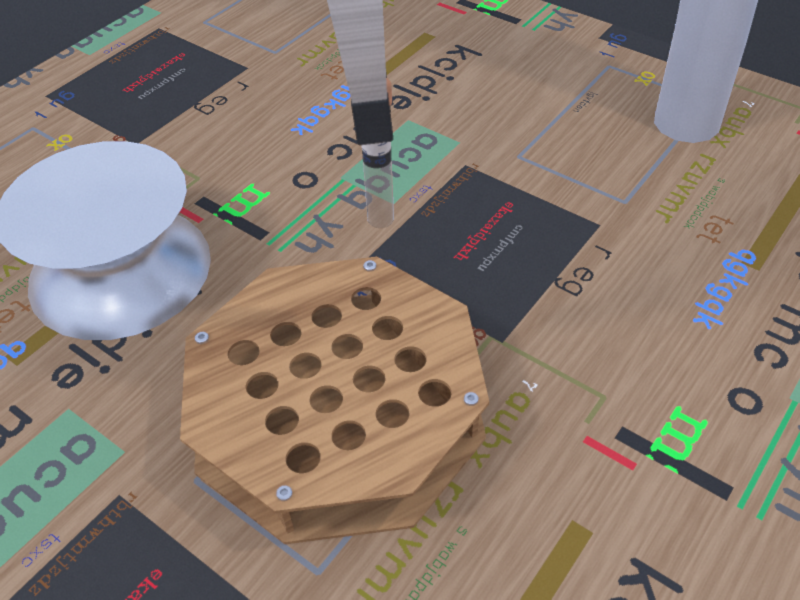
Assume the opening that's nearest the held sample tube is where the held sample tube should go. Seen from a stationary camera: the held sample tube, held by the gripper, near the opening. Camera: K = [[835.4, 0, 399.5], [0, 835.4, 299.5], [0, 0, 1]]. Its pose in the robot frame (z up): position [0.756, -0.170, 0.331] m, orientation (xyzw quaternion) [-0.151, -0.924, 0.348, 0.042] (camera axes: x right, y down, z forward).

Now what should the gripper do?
It's lined up and straight, so push it straight in.
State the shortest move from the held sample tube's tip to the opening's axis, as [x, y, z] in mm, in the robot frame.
[0.1, 0.8, 0.0]
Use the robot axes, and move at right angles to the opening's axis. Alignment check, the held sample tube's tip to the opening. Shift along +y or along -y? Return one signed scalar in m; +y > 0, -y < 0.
0.001
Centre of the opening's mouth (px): (387, 327)
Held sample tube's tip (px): (380, 219)
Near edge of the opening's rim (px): (388, 340)
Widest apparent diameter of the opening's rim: 31 px
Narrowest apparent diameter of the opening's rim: 24 px
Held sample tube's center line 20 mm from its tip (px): (378, 182)
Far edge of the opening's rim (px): (386, 315)
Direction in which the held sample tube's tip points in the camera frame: [0.03, 0.66, 0.75]
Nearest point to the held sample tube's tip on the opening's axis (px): (381, 221)
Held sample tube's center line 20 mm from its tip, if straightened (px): (378, 182)
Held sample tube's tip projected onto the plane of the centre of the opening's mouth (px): (387, 326)
